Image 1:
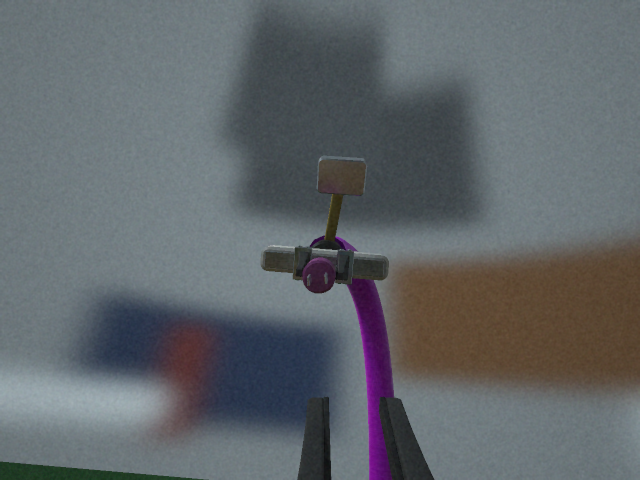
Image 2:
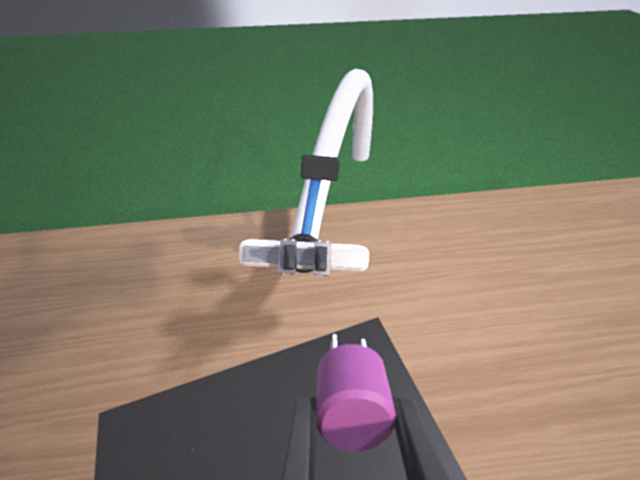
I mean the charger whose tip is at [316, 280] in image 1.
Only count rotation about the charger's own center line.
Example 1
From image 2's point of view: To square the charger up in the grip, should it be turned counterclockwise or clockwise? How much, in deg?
counterclockwise, 10.4°
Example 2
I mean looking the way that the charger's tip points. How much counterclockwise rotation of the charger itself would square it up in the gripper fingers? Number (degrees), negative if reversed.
10.4
